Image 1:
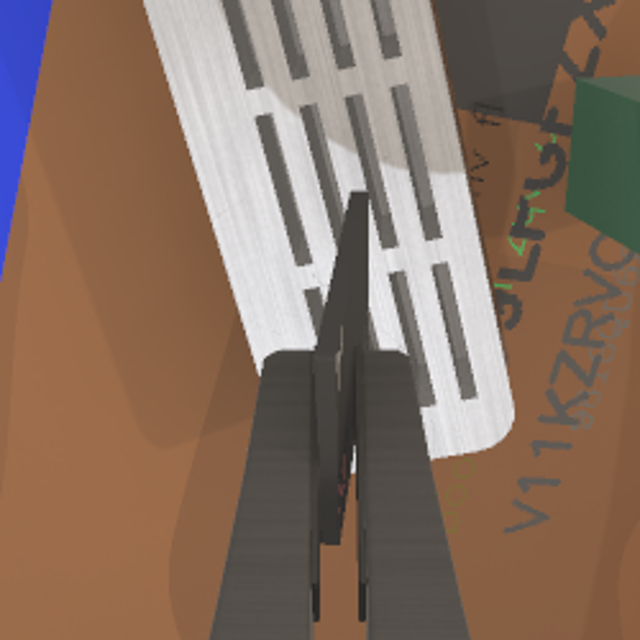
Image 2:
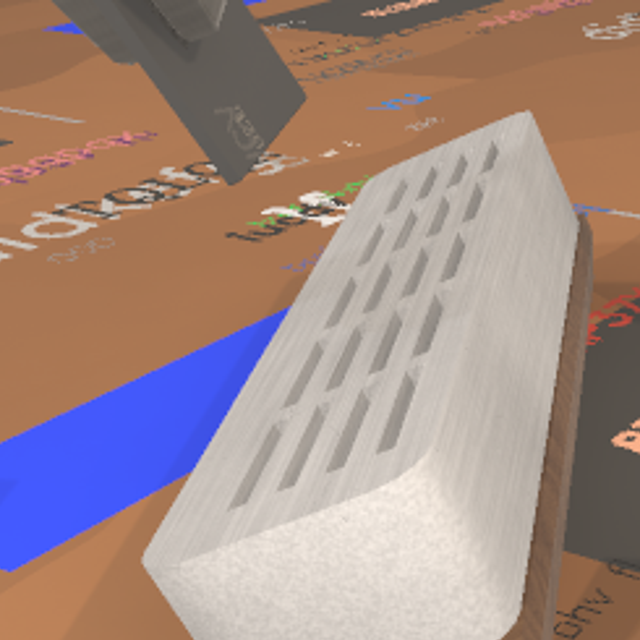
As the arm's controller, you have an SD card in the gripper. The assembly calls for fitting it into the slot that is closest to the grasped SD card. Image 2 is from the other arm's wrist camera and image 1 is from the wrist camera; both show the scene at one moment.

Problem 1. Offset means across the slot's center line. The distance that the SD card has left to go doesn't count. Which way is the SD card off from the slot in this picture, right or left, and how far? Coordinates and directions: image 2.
Left, 1.8 mm
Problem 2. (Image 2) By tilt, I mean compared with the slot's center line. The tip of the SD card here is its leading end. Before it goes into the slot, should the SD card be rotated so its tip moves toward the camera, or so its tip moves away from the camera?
It should be rotated so its tip moves toward the camera.
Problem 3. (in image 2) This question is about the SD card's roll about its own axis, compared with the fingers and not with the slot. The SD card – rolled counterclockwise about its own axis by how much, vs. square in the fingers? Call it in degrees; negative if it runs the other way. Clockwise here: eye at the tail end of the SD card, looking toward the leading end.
0
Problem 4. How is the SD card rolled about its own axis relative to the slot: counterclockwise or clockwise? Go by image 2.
Clockwise
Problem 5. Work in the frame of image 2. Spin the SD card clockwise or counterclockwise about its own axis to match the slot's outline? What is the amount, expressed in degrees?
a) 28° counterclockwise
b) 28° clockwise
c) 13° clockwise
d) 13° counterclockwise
d
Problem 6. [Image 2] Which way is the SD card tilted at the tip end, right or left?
Right
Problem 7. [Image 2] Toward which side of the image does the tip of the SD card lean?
Right
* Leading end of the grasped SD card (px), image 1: [360, 276]
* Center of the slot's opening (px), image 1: [372, 173]
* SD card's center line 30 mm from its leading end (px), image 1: [329, 443]
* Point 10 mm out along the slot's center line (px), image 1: [371, 201]
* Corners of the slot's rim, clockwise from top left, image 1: [344, 97], [362, 93], [399, 246], [381, 250]
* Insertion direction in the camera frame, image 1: [0.04, -0.40, 0.91]
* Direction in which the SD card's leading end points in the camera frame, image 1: [0.12, -0.50, 0.86]
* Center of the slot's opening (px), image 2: [389, 337]
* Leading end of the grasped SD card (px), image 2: [270, 140]
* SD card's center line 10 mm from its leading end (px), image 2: [221, 70]
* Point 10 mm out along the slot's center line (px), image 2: [356, 273]
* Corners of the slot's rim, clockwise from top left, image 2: [395, 309], [411, 302], [384, 369], [366, 376]
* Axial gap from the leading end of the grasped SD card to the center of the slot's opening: 30.0 mm
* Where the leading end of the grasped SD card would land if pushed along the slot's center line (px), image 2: [378, 344]
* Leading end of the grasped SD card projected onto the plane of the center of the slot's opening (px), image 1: [363, 182]
